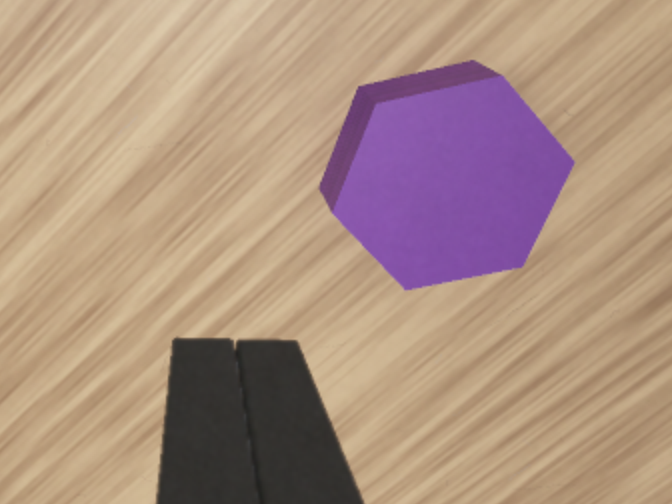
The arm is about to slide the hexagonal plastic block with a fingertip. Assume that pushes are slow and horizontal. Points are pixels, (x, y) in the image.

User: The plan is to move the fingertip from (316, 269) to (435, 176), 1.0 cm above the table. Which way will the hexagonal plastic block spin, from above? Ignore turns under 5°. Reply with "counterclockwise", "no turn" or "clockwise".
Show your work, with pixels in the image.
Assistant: In the image, it goes mostly right.
The center of mass is at (439, 175).
The push's line passes through the center of mass.
Pushing right, through the center of mass, slides it with almost no turn.
Answer: no turn
